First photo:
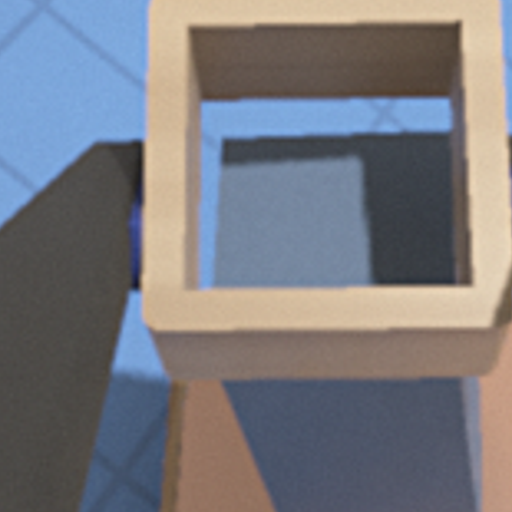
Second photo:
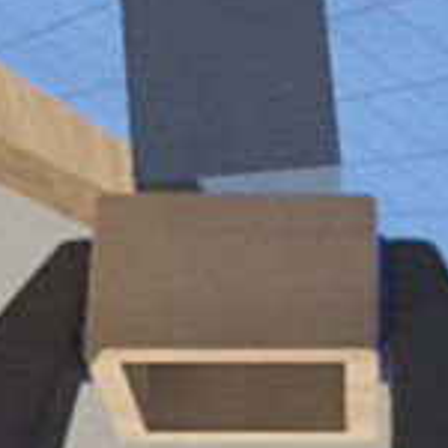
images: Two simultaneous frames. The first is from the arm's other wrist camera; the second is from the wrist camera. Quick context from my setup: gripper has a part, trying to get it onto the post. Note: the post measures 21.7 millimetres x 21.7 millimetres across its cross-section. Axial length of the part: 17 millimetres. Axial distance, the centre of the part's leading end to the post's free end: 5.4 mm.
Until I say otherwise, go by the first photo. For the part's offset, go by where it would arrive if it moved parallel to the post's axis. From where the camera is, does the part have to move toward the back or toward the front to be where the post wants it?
back
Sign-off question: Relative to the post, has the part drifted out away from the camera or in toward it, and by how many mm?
In toward the camera, 0.8 mm
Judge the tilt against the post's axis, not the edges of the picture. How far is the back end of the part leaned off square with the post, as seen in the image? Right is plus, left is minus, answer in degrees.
3.9°
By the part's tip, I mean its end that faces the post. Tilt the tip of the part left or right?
Right
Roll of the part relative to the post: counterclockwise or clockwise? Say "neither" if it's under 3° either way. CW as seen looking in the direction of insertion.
neither
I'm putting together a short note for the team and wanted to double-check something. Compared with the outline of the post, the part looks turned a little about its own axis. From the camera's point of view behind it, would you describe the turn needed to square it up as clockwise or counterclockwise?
Clockwise
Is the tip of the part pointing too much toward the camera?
No
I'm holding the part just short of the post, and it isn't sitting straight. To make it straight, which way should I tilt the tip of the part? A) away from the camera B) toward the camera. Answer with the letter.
B
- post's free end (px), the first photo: (333, 237)
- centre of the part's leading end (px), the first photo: (327, 218)
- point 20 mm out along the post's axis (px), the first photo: (306, 125)
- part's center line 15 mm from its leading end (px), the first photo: (326, 160)
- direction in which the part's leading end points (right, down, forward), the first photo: [0.04, 0.37, 0.93]
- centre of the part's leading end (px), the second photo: (245, 249)
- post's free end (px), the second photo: (241, 204)
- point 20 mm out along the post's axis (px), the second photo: (257, 384)
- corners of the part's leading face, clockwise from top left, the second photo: (94, 191), (377, 191), (375, 300), (130, 300)
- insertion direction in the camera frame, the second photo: [-0.10, -0.96, 0.27]
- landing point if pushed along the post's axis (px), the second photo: (240, 202)
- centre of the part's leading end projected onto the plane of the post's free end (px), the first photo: (333, 245)
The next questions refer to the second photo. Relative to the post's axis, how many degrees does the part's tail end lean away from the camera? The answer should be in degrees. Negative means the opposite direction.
-9.6
